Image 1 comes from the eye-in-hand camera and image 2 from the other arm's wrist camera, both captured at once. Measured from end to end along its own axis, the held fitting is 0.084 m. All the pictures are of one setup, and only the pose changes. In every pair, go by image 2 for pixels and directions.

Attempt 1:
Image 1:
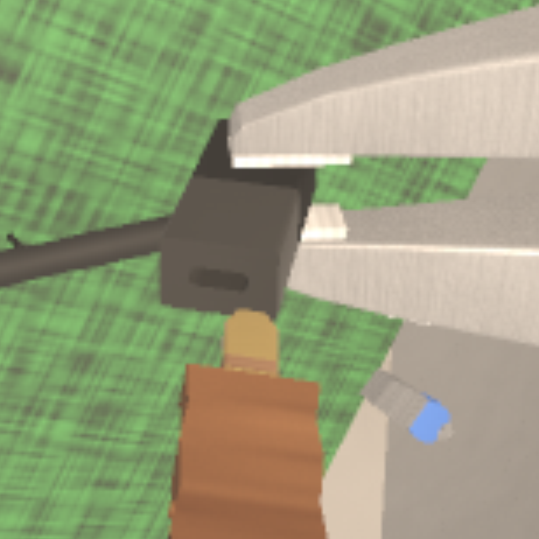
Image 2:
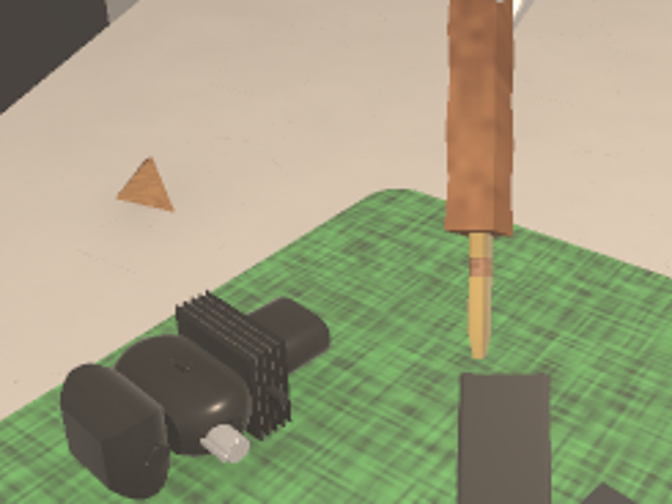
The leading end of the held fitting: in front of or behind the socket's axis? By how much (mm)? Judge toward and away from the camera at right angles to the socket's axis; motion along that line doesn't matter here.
In front, 5.8 mm
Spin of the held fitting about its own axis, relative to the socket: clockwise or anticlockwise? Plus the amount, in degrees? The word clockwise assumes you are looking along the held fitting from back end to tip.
Clockwise, 9°

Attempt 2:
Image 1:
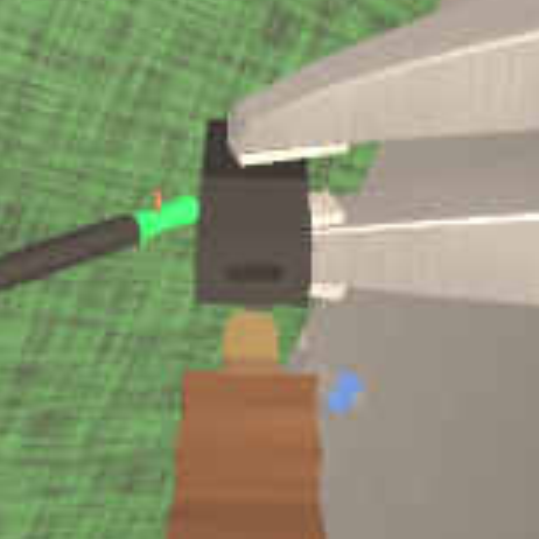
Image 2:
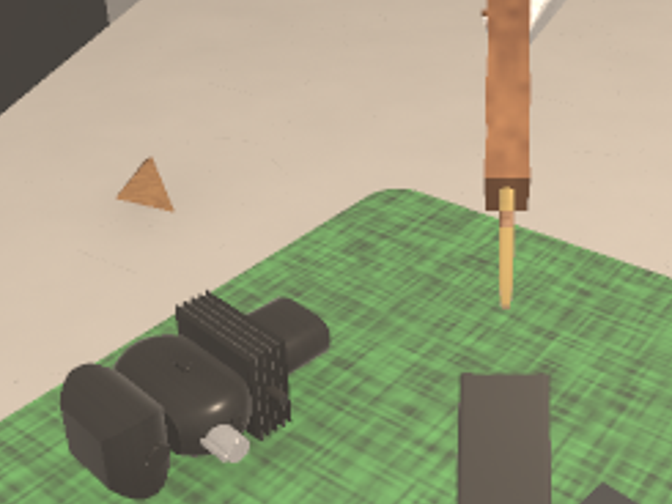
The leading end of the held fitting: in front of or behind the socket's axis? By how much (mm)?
0.0 mm
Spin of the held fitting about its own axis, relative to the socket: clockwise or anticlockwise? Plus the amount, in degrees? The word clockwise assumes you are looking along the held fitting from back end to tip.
0°

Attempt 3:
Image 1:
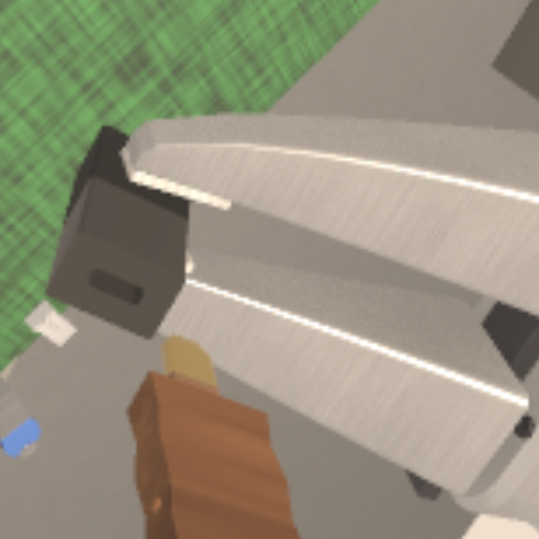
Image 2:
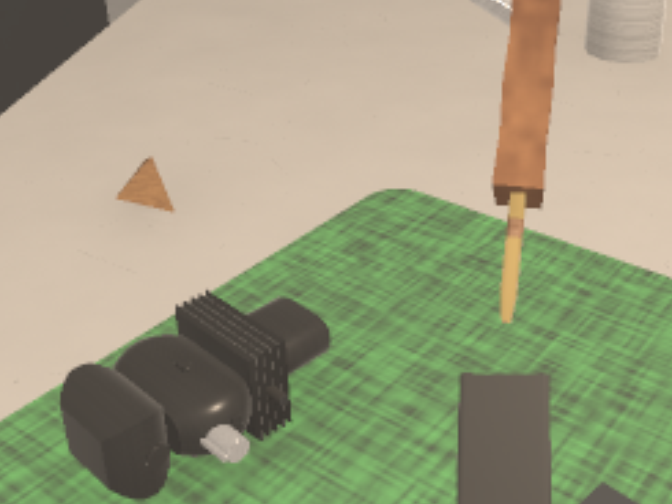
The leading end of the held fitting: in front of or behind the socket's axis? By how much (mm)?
In front, 12.2 mm
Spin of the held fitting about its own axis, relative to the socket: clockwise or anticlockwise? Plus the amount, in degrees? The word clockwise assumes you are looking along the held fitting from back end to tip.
Clockwise, 1°

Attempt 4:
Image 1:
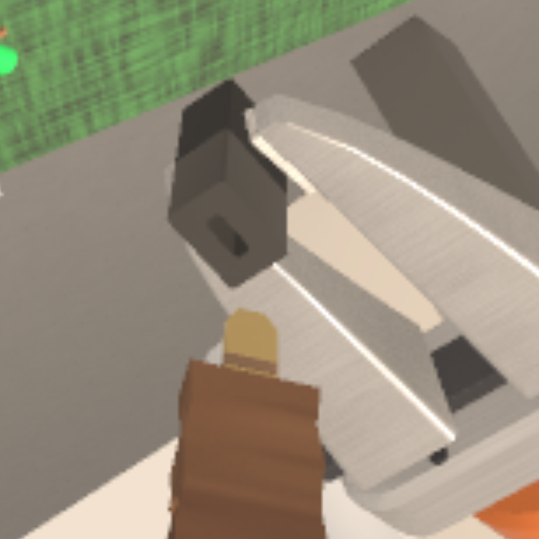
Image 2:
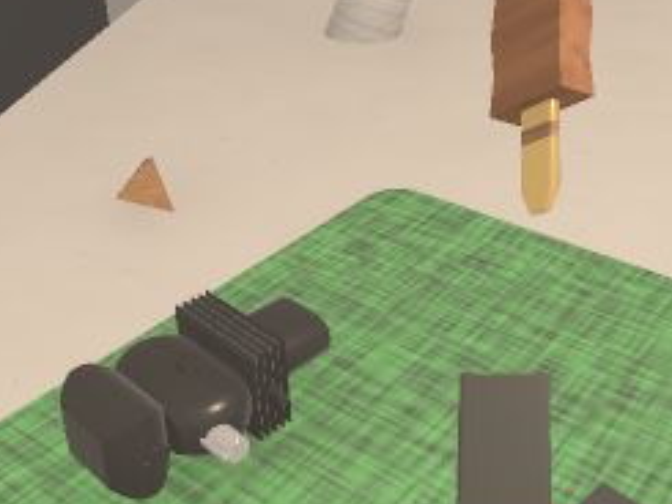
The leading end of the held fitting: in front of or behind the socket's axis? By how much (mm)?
In front, 0.4 mm
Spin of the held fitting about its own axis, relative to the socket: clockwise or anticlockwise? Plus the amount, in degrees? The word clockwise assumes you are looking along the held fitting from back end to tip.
Anticlockwise, 37°

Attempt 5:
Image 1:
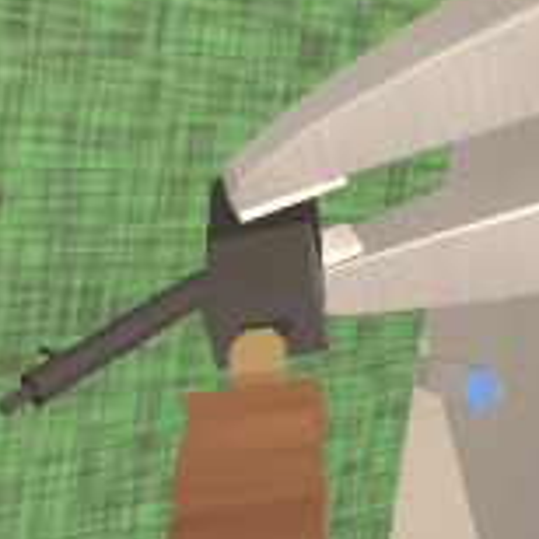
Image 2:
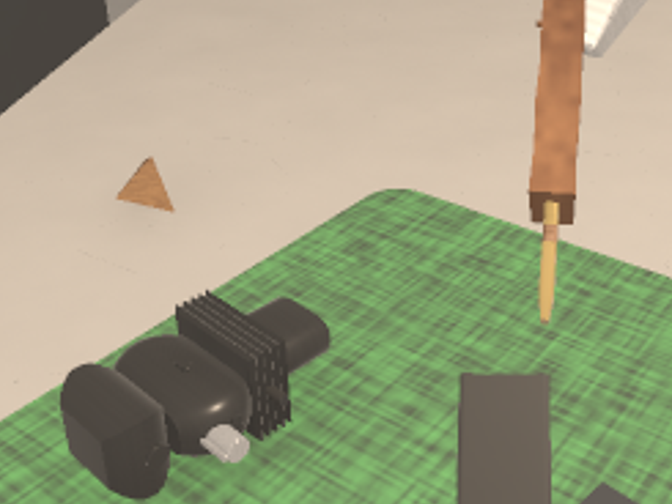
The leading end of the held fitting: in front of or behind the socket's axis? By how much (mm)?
In front, 0.4 mm
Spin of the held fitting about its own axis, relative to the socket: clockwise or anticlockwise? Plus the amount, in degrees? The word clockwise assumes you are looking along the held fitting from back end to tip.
Clockwise, 3°
